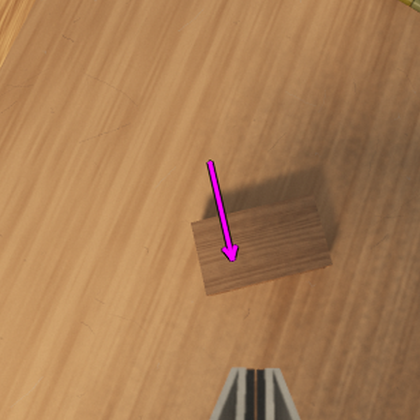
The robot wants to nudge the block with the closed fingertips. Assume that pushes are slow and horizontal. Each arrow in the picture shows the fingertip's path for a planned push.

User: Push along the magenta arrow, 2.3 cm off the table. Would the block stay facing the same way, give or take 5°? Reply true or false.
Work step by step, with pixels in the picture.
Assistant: The push goes from (210, 162) to (232, 258).
In the picture, it goes mostly down.
The center of mass is at (260, 246).
The push's line passes left of the center of mass.
Pushing down, left of the center of mass, turns it counterclockwise.
Answer: false
